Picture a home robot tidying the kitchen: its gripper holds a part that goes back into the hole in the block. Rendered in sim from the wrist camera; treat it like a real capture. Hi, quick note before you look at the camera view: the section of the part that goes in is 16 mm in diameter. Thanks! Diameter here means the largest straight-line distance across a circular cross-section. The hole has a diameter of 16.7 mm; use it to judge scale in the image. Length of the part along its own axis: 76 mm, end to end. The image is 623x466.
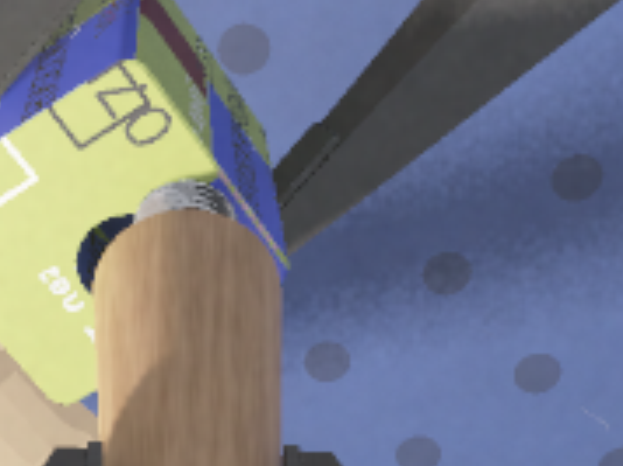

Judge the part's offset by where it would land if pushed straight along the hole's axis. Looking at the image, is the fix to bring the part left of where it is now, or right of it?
The fix is to bring it left.
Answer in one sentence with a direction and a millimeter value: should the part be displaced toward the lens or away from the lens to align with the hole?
It should be displaced 6.8 mm away from the lens.
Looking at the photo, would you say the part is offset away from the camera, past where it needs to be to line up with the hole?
No
